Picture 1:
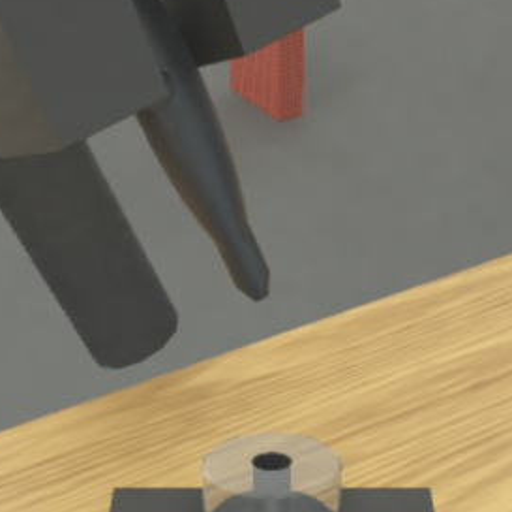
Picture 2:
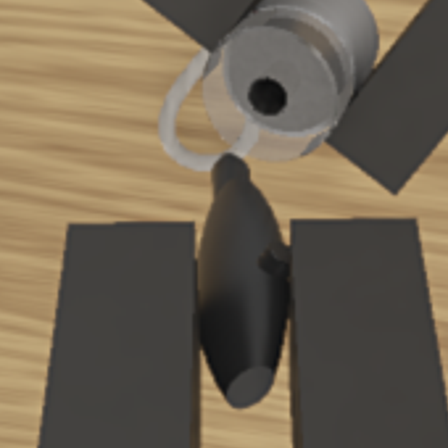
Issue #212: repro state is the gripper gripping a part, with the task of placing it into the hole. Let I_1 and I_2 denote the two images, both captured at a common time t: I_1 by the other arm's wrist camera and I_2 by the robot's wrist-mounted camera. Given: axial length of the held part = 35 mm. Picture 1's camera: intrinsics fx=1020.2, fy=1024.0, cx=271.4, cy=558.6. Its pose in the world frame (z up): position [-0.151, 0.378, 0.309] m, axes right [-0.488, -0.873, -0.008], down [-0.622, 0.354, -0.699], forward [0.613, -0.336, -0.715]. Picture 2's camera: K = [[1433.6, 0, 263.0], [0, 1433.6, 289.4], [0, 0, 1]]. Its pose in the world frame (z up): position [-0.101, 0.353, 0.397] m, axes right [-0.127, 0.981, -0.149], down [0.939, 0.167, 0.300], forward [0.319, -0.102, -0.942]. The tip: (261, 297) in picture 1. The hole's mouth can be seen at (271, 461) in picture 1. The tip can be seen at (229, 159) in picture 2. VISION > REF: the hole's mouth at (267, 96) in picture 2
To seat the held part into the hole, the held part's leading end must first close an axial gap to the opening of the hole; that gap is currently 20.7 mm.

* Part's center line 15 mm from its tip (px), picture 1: (200, 165)
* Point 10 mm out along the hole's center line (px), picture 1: (271, 383)
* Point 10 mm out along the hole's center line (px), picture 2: (242, 126)
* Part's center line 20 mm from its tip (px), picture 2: (240, 280)
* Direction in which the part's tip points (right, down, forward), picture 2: [-0.07, -0.65, 0.76]
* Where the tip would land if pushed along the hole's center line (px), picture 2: (282, 94)
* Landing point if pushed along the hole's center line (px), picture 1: (262, 466)
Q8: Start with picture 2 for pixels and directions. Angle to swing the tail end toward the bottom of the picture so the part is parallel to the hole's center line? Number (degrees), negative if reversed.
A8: -12
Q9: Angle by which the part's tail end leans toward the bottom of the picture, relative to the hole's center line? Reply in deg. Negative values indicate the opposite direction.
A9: 12
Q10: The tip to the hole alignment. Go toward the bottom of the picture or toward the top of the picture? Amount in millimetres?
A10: Down, 0.5 mm
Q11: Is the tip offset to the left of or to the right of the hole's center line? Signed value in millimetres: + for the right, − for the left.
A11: 1.8
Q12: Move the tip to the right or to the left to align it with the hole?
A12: Left
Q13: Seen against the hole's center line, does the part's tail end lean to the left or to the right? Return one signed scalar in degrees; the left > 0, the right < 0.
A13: -20
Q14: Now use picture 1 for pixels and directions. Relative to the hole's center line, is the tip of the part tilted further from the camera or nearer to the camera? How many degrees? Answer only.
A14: Further, 1°
